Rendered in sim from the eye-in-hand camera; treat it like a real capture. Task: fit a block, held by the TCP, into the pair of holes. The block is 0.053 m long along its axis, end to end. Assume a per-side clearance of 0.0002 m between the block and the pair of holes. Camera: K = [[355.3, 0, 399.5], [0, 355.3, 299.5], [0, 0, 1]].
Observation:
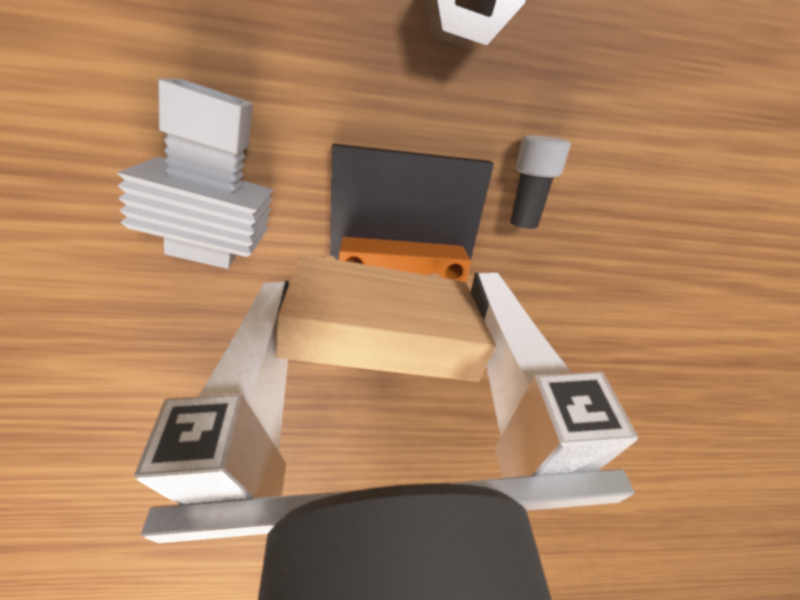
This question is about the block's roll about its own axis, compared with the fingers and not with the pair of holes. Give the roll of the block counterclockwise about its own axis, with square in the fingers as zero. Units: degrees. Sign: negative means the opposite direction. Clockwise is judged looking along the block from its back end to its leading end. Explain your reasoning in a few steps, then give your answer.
Across its leading end, its midline runs from [318, 261] to [440, 282]
Square in the fingers, that would run from [318, 274] to [443, 269]
So it's rolled about 13° clockwise
So: -13
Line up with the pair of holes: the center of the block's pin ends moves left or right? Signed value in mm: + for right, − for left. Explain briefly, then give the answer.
Leading end at [381, 271], pair of holes at [405, 269]
Gap along the axis ≈ 5.7 mm
Pushed straight in, it lands at [381, 266]
Its miss has a component of 23.3 px left
Scale that way ≈ 2.23 px/mm
Offset = 23.3 / 2.23 = 10.4 mm
So: 10.4
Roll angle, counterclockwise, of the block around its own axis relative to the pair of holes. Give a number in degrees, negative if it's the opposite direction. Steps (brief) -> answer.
Across its leading end, its midline runs from [318, 261] to [440, 282]
Matched to the pair of holes, that would run from [318, 267] to [442, 275]
So it's rolled about 7° clockwise
So: -7
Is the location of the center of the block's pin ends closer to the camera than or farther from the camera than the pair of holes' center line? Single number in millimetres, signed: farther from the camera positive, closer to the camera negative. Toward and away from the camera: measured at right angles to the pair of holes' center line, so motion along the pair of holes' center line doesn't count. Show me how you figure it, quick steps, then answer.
Leading end at [381, 271], pair of holes at [405, 269]
Gap along the axis ≈ 5.7 mm
Pushed straight in, it lands at [381, 266]
Its miss has a component of 6.5 px closer to the camera
Scale that way ≈ 2.0 px/mm
Offset = 6.5 / 2.0 = 3.2 mm
So: -3.2
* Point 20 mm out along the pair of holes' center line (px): [409, 291]
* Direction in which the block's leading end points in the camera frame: [-0.08, -0.53, 0.84]
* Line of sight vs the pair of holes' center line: 28°
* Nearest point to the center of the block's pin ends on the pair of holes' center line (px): [406, 275]
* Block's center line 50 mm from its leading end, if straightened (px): [387, 345]
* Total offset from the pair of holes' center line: 10.9 mm
